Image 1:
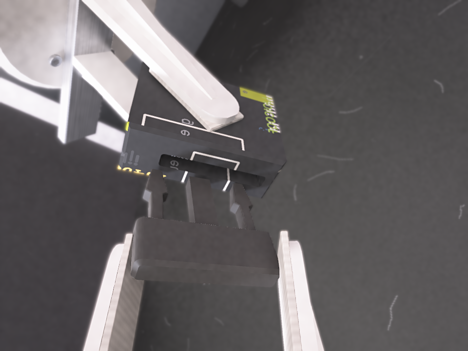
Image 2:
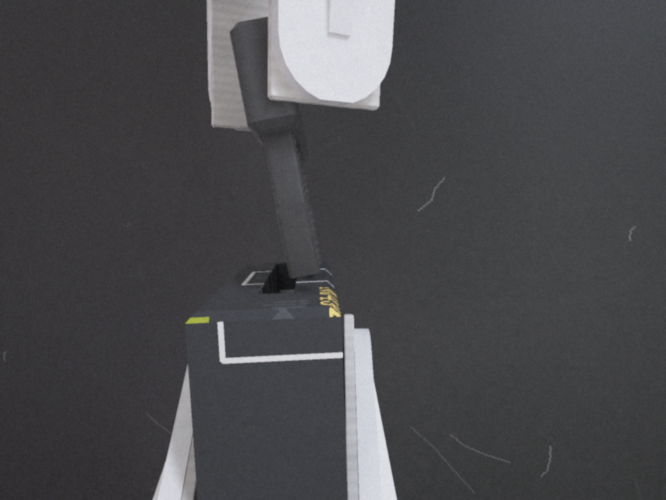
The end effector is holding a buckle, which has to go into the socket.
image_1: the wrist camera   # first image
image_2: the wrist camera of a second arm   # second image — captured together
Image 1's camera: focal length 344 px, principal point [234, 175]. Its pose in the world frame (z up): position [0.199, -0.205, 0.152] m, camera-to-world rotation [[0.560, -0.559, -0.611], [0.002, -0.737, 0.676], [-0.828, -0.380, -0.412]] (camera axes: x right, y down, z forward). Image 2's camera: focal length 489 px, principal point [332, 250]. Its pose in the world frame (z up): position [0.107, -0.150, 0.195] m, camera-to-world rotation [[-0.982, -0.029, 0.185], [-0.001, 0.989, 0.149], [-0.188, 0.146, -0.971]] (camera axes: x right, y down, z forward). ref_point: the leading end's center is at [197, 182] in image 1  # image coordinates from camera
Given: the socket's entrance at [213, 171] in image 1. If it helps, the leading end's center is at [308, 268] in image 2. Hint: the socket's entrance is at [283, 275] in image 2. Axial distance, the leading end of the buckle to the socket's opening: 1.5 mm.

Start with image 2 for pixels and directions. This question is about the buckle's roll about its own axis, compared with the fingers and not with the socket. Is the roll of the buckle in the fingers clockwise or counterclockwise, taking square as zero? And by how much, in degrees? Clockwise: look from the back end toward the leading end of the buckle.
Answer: 23° clockwise

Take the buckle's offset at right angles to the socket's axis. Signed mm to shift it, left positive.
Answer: 4.3 mm

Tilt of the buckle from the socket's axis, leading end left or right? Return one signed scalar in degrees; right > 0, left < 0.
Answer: 8

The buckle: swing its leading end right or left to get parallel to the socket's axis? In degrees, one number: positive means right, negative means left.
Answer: -8

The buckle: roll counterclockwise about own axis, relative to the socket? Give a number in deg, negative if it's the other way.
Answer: -1

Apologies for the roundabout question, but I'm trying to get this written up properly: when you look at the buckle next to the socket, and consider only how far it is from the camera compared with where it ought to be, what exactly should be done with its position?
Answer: Move it farther from the camera

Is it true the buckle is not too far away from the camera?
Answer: Yes

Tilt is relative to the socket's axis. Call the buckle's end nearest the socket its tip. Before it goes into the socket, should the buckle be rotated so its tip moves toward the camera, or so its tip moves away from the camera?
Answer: It should be rotated so its tip moves away from the camera.

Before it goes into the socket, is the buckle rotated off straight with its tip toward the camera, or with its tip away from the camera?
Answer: It's rotated with its tip toward the camera.

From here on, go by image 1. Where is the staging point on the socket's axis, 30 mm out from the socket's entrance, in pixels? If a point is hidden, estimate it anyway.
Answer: [216, 259]

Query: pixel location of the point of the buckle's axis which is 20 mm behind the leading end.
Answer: [204, 231]

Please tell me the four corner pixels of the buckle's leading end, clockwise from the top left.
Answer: [151, 168], [243, 184], [238, 194], [148, 179]

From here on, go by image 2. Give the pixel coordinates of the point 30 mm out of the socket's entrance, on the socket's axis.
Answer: [274, 99]

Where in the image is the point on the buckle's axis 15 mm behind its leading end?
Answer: [291, 180]

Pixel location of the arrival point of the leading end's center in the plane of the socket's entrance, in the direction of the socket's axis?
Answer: [308, 277]

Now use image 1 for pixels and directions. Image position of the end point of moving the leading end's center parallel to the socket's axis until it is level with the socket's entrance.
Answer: [197, 178]

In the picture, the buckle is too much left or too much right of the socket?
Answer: Too much left

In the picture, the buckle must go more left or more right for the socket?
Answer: More right
